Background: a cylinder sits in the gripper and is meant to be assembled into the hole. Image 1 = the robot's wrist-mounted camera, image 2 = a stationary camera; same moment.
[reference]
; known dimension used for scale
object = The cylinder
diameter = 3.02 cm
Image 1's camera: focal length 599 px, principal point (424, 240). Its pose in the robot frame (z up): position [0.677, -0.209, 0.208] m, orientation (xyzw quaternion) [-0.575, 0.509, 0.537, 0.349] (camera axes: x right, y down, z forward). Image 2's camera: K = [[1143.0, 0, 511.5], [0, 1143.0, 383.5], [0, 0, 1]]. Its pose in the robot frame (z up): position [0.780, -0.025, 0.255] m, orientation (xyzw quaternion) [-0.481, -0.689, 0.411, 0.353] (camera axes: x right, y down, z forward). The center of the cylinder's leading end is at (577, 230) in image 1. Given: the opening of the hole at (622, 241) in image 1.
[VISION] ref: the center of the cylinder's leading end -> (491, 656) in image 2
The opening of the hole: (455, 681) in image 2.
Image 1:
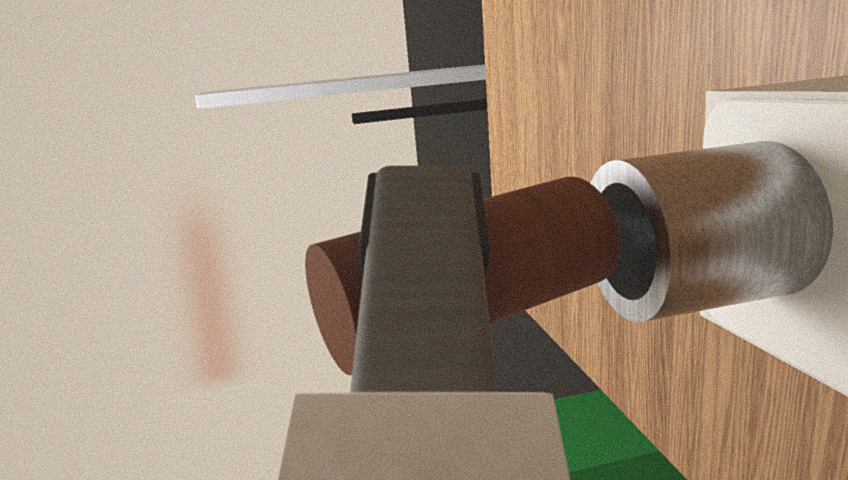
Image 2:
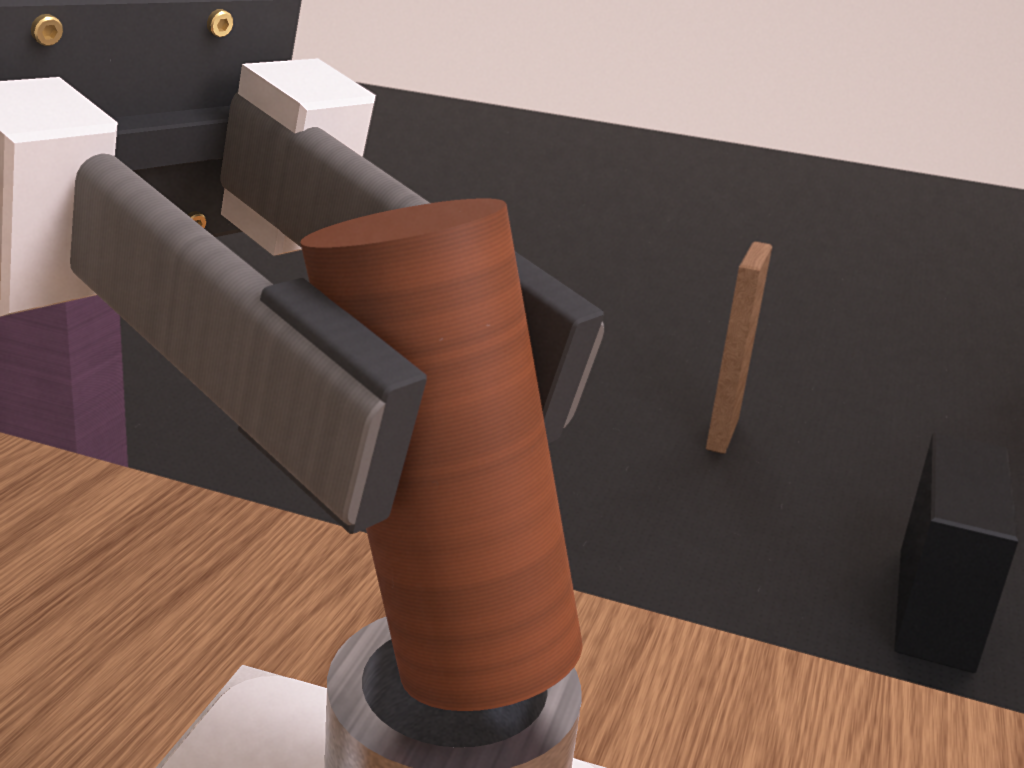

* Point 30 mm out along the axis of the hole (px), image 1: (515, 258)
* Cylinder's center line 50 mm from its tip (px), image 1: (418, 281)
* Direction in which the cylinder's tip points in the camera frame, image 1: [0.87, -0.25, 0.43]
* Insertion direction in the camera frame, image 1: [0.97, -0.15, 0.18]
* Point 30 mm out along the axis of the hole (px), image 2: (468, 531)
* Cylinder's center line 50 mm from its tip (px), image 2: (433, 367)
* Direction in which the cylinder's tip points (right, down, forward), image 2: [0.17, 0.94, 0.29]
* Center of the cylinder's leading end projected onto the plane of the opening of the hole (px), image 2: (486, 702)
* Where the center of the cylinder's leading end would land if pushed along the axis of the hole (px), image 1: (609, 225)
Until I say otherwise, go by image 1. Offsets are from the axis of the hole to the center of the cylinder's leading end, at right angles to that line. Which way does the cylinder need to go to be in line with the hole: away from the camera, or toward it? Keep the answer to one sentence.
It needs to go toward the camera.
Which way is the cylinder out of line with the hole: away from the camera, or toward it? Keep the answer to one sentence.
It is out of line away from the camera.
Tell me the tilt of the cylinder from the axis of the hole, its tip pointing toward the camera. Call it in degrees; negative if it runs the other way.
-15.0
